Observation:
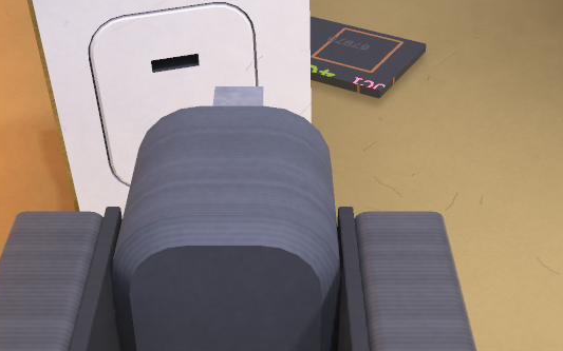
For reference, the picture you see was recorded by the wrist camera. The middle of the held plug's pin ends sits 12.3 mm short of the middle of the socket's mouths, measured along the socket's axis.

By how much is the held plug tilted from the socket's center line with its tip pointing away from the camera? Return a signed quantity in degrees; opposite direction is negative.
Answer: 6

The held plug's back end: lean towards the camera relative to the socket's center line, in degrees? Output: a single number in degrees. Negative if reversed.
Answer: 6

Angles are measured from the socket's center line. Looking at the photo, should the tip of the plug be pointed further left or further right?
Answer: It should be pointed further left.

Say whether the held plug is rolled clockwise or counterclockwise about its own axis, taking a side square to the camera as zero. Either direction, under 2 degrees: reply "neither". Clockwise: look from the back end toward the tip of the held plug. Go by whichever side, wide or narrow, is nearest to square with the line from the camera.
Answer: counterclockwise

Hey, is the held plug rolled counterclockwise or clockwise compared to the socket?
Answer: clockwise

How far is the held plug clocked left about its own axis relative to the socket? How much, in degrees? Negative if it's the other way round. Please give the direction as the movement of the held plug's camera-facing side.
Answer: -2

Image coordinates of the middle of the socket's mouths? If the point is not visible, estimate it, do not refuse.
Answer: (180, 102)

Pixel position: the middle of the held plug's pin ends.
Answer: (240, 132)

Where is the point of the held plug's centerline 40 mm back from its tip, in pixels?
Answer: (228, 335)

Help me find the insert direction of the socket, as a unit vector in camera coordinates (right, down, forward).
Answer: [-0.24, -0.62, 0.75]

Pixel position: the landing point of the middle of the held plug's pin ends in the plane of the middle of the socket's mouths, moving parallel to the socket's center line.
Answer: (222, 87)
